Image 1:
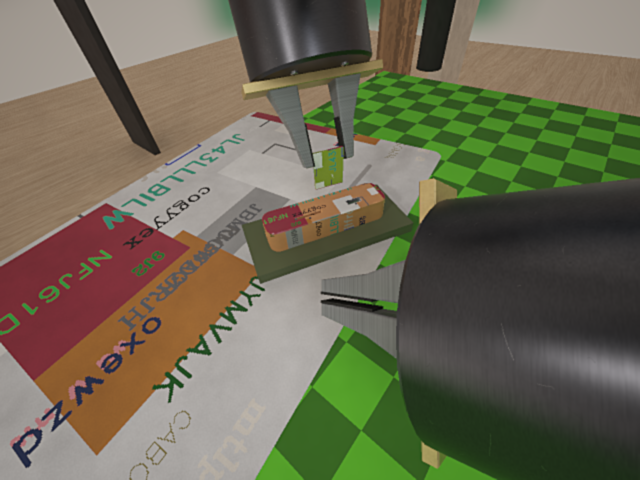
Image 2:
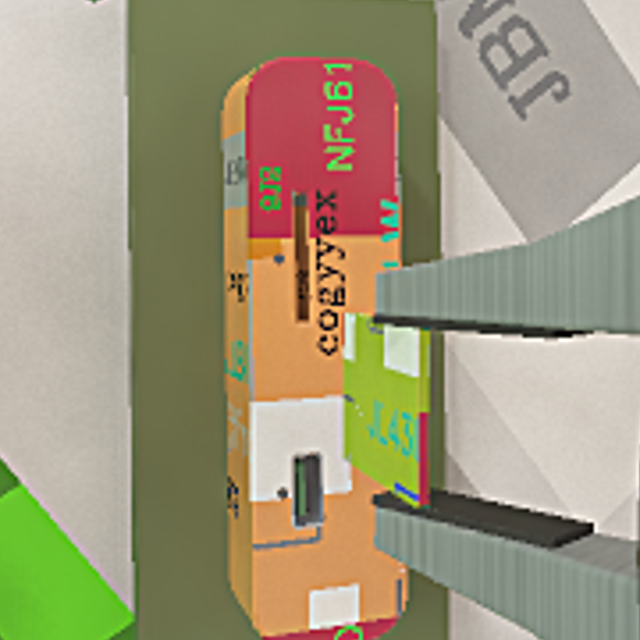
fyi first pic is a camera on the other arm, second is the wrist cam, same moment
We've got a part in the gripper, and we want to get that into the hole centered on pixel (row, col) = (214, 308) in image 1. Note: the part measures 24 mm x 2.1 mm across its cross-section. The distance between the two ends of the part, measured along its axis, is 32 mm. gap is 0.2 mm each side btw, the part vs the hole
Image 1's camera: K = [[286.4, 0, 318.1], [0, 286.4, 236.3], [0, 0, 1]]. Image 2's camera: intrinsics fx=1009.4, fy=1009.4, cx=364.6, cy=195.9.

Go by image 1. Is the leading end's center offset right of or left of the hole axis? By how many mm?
Right, 19.2 mm

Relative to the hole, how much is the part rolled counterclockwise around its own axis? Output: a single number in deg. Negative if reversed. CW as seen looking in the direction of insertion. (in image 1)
-2

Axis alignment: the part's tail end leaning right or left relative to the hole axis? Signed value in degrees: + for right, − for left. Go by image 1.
0

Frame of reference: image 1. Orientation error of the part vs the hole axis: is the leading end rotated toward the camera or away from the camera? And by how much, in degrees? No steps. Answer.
0 degrees

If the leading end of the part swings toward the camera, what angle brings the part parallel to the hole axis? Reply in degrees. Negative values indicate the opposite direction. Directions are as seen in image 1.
0

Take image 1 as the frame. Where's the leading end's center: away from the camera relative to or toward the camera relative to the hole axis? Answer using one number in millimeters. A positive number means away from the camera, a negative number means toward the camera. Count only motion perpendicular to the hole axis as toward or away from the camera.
7.5

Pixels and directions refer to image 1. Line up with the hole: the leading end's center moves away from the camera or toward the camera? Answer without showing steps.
Toward
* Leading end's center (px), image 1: [329, 185]
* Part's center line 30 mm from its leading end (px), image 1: [328, 152]
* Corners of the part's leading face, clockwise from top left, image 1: [314, 188], [342, 181], [343, 182], [315, 189]
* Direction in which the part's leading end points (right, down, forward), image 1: [0.05, 0.69, 0.72]
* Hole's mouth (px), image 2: [303, 258]
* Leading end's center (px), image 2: [348, 385]
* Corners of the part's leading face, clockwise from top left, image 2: [342, 312], [354, 312], [354, 457], [342, 458]
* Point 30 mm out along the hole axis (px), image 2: [354, 261]
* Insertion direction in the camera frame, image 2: [-0.33, 0.04, 0.94]
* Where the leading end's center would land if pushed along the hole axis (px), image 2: [308, 367]
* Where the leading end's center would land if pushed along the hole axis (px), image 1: [329, 207]
